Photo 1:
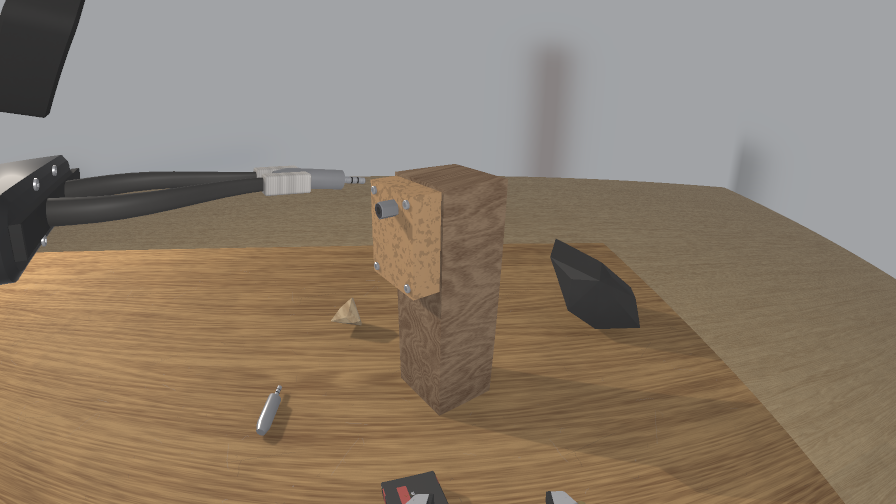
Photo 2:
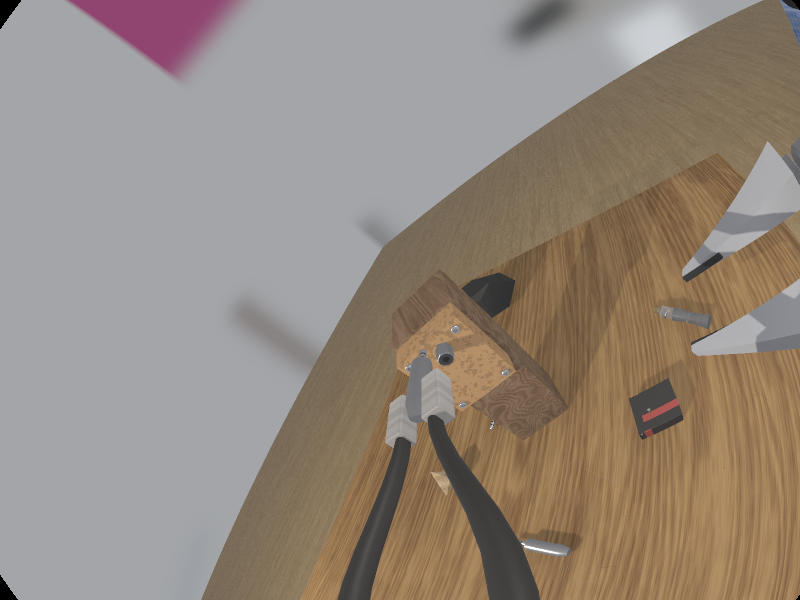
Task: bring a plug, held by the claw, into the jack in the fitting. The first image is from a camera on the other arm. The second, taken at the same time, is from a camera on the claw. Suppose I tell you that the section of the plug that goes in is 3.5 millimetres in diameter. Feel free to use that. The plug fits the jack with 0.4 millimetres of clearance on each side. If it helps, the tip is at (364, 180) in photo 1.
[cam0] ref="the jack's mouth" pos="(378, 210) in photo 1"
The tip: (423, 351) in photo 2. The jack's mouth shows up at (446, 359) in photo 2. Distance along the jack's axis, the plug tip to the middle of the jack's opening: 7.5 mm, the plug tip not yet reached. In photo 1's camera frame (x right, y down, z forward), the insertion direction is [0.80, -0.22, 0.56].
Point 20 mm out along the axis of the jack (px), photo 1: (345, 217)
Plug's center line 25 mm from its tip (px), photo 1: (321, 179)
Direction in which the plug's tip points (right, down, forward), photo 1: [0.78, -0.05, 0.63]
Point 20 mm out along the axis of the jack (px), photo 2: (451, 383)
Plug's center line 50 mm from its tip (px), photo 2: (417, 414)
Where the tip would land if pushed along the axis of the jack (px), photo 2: (421, 343)
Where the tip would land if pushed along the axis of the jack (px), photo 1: (376, 178)

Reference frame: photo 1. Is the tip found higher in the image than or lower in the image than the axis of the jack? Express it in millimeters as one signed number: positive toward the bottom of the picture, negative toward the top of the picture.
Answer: -18

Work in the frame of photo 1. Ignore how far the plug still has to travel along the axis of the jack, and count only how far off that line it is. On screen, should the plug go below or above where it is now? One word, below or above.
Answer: below

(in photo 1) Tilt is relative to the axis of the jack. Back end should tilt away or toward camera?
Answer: away

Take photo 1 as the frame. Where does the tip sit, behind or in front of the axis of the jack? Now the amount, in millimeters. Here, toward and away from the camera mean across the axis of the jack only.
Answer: In front, 4 mm

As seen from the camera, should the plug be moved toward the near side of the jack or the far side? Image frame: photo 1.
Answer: far

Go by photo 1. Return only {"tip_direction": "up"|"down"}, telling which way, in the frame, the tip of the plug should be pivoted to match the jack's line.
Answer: {"tip_direction": "up"}
